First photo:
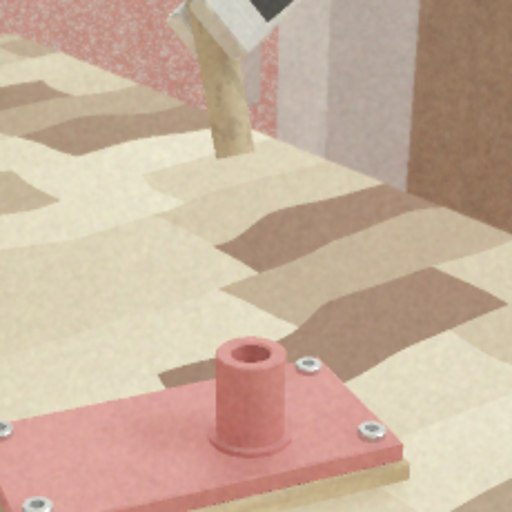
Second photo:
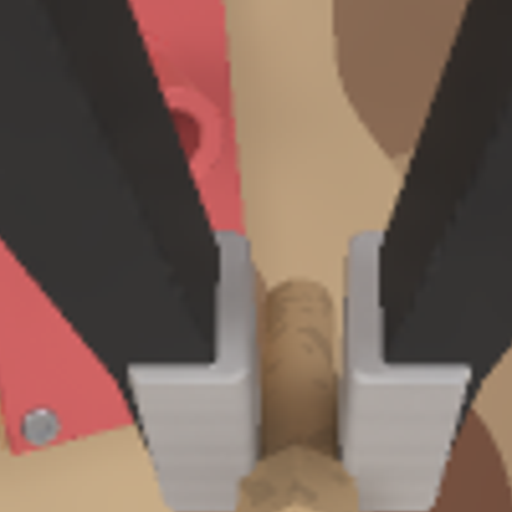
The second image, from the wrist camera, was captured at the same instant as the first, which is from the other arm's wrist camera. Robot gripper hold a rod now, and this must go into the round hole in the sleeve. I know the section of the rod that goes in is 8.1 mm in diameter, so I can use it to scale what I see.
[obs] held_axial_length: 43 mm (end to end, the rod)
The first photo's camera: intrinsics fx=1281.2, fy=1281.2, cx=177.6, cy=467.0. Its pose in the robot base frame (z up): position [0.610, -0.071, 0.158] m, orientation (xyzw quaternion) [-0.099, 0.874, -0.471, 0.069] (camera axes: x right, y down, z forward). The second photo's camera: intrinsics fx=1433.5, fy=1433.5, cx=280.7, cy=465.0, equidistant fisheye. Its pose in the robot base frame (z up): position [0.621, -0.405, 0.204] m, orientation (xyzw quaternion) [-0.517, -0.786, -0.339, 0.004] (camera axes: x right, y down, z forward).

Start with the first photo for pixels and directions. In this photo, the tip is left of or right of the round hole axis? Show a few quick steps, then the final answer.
Tip at (235, 155), round hole at (250, 352)
Gap along the axis ≈ 46.3 mm
Pushed straight in, it lands at (236, 356)
Its miss has a component of 14.6 px left
Scale that way ≈ 4.47 px/mm
Offset = 14.6 / 4.47 = 3.3 mm
Final answer: left
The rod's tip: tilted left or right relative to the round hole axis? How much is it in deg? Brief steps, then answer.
Tip at (235, 155)
20 mm back along its center line: (217, 54)
If it were straight, that would be at (235, 56)
The difference has a component of 18.5 px left
At about 5.07 px/mm, that's 18.5 / 5.07 = 3.6 mm
Its tail end leans asin(3.6 / 20) = 10° that way, so its tip points right
Final answer: 10° right
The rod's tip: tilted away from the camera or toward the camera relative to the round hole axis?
toward
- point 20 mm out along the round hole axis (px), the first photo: (251, 270)
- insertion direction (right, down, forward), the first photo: [0.03, 0.84, 0.55]
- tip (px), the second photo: (299, 308)
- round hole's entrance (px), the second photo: (171, 141)
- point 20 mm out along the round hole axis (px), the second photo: (216, 194)
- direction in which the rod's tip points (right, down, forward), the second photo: [0.01, -0.62, 0.78]
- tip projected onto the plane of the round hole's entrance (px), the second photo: (179, 165)
